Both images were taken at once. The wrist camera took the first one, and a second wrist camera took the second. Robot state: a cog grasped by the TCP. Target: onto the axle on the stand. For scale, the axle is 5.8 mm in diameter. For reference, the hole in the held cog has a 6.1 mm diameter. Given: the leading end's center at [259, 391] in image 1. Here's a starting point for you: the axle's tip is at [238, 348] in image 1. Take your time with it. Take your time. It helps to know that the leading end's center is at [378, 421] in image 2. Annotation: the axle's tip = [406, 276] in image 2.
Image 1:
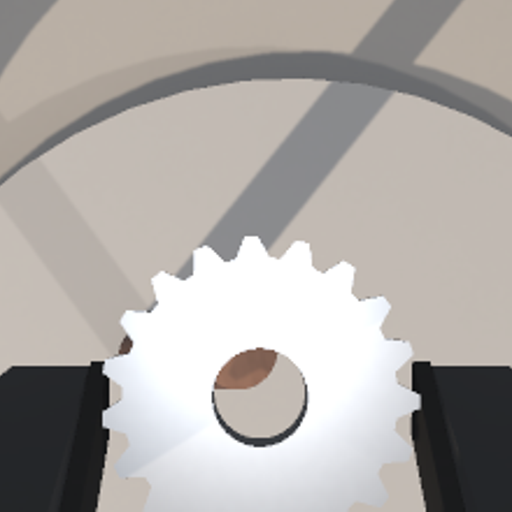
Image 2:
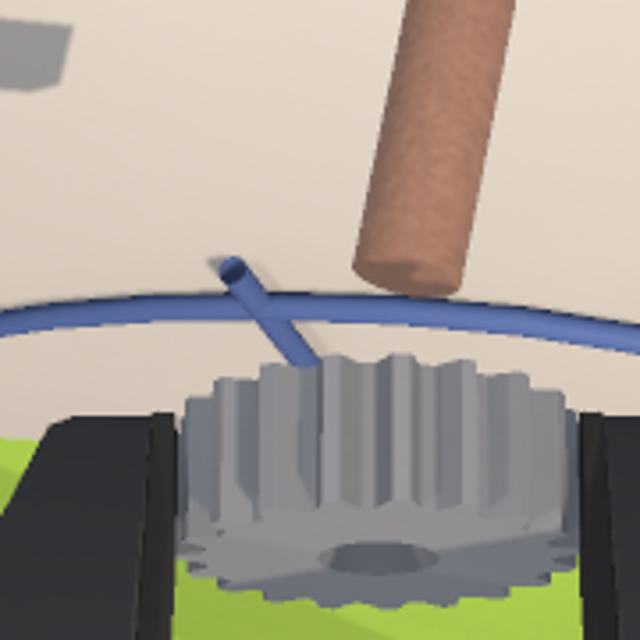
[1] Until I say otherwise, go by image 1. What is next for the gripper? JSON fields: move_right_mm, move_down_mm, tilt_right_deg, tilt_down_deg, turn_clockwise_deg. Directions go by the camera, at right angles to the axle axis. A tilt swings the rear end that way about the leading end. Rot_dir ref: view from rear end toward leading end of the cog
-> {"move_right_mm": 0.2, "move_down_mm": -2.9, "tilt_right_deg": 11, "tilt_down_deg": -2, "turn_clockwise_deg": 0}
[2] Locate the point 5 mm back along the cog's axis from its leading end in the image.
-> [259, 395]
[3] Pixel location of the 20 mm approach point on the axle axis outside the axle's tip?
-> [297, 344]
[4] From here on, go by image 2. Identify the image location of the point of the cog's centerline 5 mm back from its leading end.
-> [378, 517]
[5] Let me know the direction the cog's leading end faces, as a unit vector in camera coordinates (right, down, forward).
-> [0.00, -0.96, 0.28]
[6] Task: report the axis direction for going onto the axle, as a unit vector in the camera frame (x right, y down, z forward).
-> [0.19, -0.95, 0.24]
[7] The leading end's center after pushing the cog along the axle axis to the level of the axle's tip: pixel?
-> [411, 257]
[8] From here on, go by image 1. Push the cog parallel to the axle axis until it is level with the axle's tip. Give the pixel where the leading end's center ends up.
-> [235, 390]
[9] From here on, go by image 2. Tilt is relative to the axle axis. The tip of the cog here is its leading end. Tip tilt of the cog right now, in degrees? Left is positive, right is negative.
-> +10.6°
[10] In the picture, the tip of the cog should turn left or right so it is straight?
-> right
